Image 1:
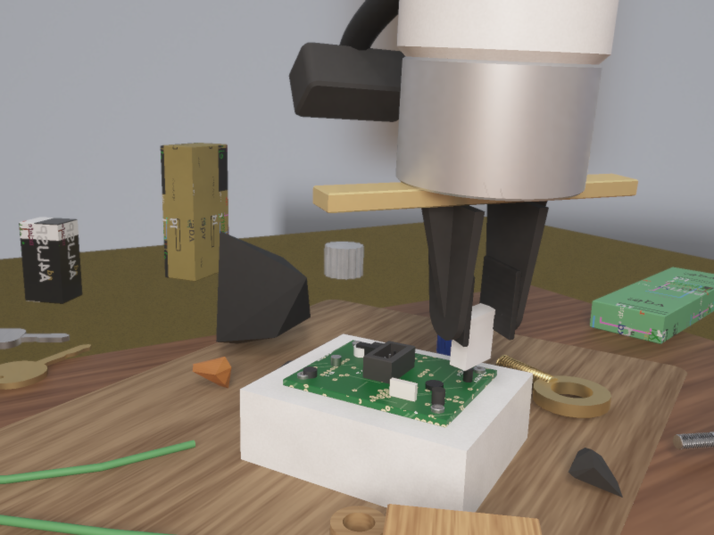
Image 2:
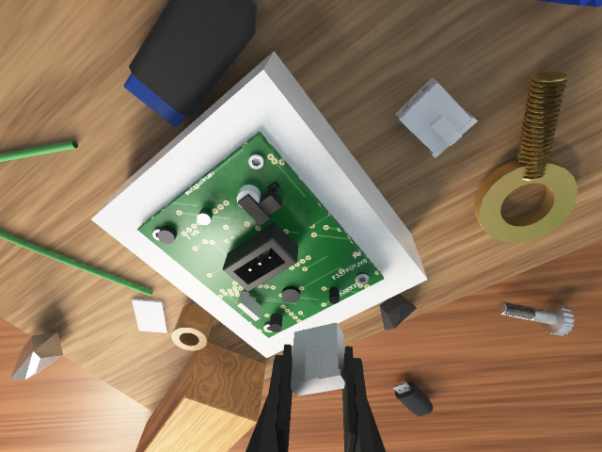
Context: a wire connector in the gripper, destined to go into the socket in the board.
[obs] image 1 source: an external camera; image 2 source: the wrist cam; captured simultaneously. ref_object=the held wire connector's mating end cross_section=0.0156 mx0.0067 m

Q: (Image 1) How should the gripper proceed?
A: Tilt the wire connector's tail end 4 degrees away from the camera, pivoting on its leading end. Turn it 15 degrees counterclockwise, as seen from its tail end. Move the wire connector 29.8 mm left and 13.4 mm away from the camera. Then push it straight in.
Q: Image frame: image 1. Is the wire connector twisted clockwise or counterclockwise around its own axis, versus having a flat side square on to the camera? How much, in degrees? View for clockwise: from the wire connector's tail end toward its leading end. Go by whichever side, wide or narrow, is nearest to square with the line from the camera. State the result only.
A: Clockwise, 33 degrees
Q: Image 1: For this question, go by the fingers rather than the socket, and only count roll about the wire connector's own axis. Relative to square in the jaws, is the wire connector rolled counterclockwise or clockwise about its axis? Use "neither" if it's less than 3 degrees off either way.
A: Counterclockwise
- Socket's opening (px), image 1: (390, 350)
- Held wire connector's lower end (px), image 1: (470, 362)
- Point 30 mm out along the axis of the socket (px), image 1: (392, 275)
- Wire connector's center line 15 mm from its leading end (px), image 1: (474, 323)
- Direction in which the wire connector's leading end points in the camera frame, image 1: [-0.04, 0.95, 0.30]
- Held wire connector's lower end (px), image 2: (318, 332)
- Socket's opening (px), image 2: (259, 267)
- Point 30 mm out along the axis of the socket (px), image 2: (243, 346)
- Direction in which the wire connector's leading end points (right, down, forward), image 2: [0.05, -0.62, 0.79]
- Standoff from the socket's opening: 2.6 mm
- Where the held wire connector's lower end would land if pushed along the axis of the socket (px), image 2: (318, 326)
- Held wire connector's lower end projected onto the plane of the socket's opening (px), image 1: (469, 368)
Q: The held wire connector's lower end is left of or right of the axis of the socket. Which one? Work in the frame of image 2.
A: Right
